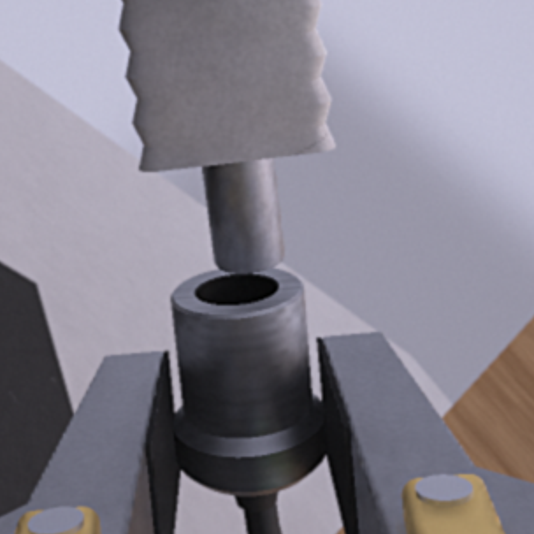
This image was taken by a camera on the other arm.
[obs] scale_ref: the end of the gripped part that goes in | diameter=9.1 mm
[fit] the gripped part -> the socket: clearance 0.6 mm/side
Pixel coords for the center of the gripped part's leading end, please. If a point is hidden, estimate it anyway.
(249, 260)
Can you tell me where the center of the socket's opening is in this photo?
(236, 288)
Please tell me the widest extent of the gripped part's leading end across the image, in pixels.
67
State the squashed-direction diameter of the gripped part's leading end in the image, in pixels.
25
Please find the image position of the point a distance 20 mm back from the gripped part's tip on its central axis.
(231, 108)
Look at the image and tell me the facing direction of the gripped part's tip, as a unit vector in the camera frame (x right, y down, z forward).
[0.12, 0.96, 0.24]
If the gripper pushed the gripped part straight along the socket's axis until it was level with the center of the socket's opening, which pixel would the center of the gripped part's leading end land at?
(252, 284)
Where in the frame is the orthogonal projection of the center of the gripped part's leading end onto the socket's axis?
(234, 264)
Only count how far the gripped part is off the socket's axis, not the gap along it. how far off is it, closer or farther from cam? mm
farther, 1 mm
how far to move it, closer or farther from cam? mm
closer, 1 mm
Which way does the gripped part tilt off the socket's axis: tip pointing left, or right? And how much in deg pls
2 degrees right
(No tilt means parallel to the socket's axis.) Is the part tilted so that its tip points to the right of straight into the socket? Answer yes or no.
yes
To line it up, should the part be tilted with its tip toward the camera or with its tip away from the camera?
Tilt it 2° with its tip toward the camera.
